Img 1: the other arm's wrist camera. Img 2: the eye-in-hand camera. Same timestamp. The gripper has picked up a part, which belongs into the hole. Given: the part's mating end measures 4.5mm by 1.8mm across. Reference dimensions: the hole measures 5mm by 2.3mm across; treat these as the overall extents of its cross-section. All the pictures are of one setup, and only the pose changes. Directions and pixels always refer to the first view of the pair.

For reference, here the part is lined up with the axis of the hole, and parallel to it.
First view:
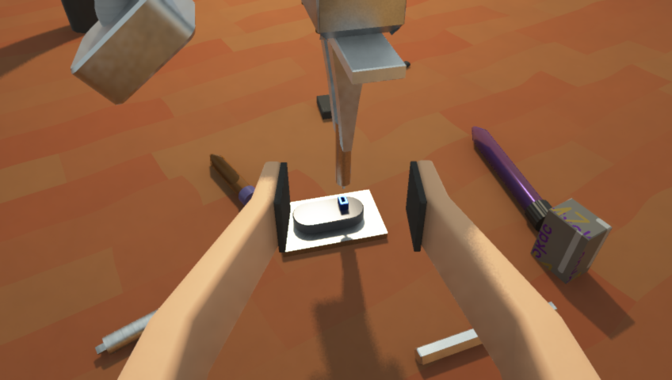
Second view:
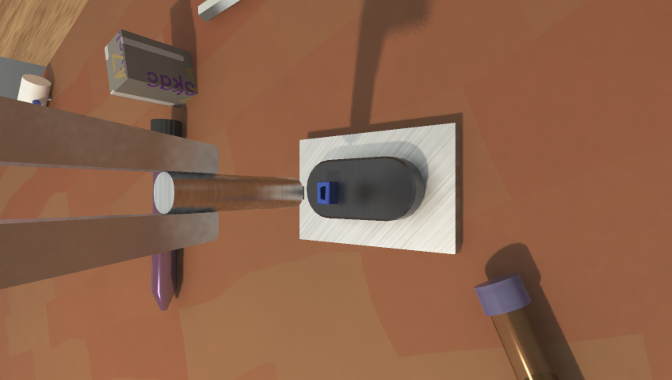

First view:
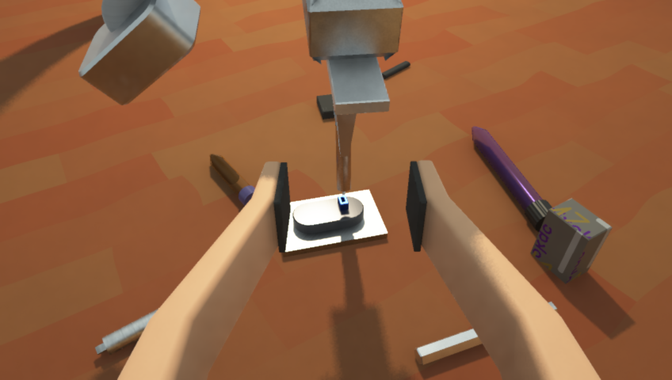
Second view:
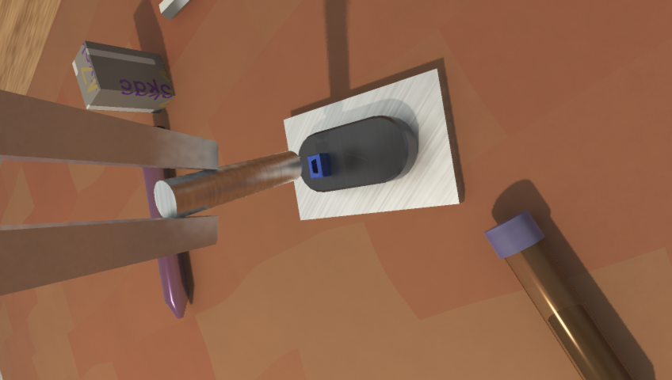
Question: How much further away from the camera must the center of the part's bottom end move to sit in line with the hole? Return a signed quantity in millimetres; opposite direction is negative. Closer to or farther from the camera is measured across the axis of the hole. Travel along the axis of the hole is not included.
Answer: 1.5
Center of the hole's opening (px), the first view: [343, 199]
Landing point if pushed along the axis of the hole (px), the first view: [343, 201]
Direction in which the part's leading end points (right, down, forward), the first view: [0.02, 0.82, 0.57]

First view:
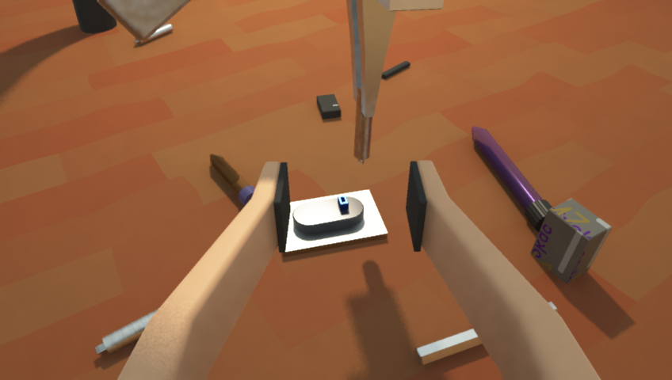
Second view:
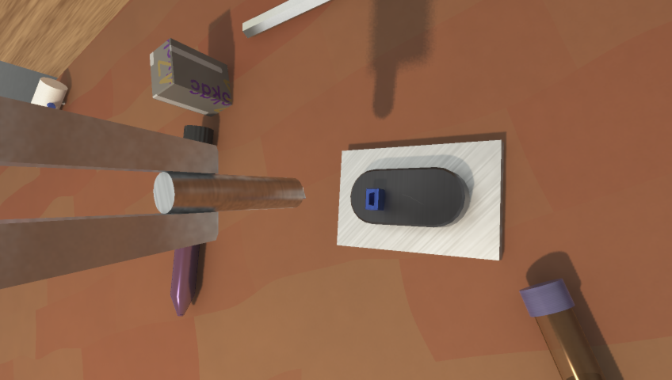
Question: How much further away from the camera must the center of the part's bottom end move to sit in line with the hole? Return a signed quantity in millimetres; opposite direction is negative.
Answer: -3.4
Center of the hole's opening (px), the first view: [343, 199]
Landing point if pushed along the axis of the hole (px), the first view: [359, 196]
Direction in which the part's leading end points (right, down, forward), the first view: [-0.02, 0.81, 0.59]

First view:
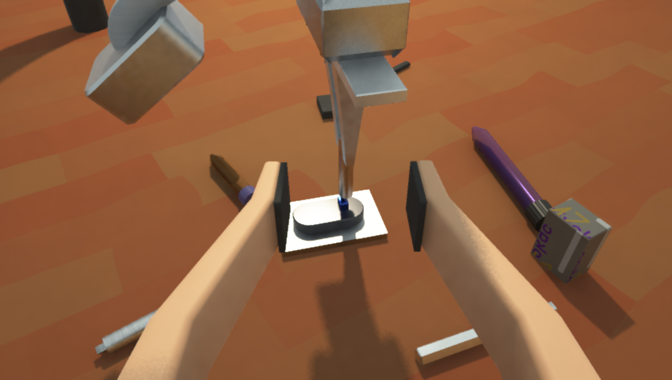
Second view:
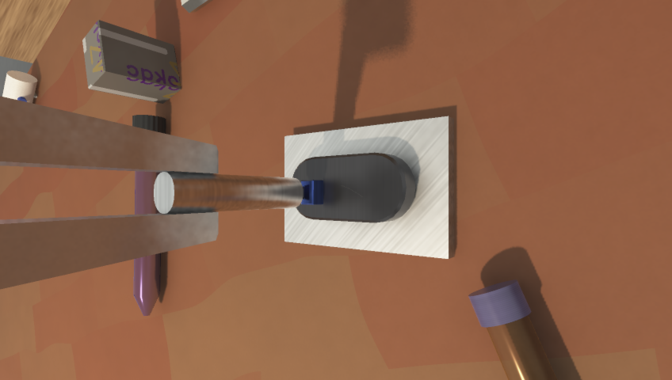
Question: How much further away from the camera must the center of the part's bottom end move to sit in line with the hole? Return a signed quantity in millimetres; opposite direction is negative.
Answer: -0.6
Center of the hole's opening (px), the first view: [343, 199]
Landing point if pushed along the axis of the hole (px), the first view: [345, 198]
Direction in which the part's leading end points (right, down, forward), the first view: [0.01, 0.74, 0.67]

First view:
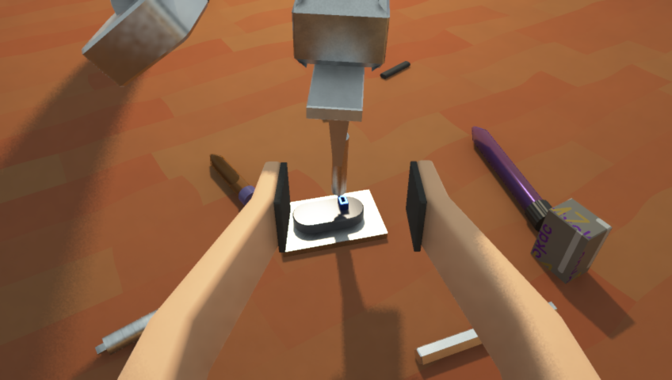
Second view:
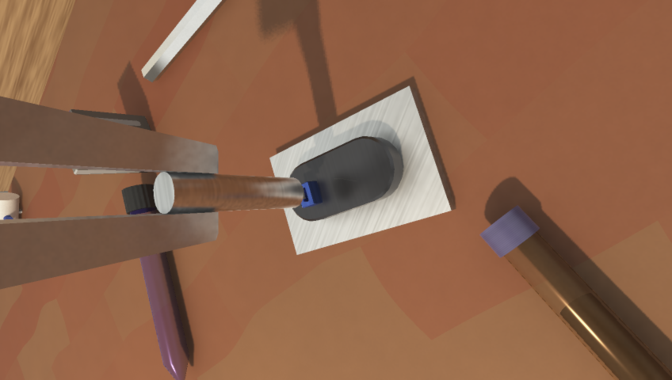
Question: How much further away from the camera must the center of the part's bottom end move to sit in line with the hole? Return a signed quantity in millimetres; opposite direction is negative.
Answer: 0.9
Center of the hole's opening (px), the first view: [343, 199]
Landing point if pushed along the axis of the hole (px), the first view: [338, 200]
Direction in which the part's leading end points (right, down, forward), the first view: [-0.02, 0.69, 0.72]

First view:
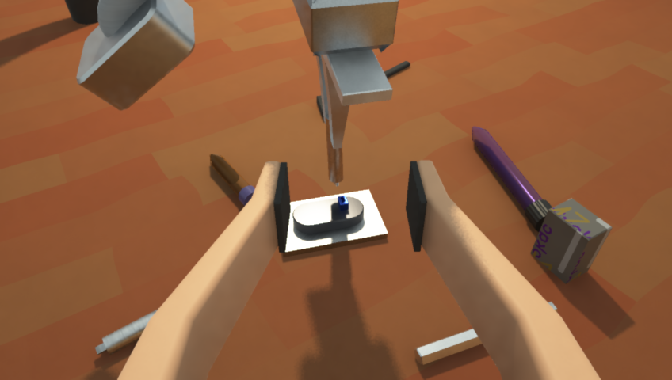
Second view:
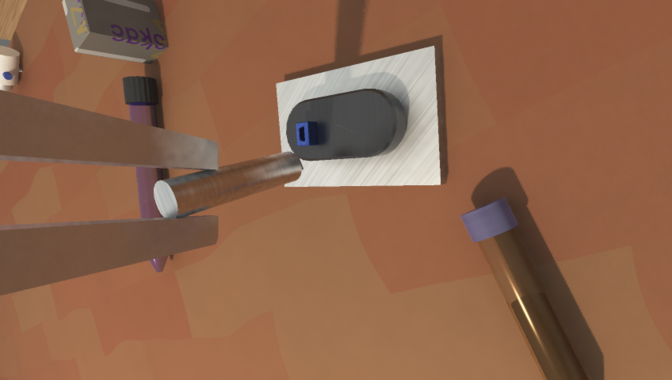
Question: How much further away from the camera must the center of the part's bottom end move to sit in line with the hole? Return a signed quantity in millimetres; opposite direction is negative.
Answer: -9.3
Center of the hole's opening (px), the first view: [343, 199]
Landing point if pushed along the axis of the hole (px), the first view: [336, 189]
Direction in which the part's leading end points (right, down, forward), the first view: [0.04, 0.82, 0.58]
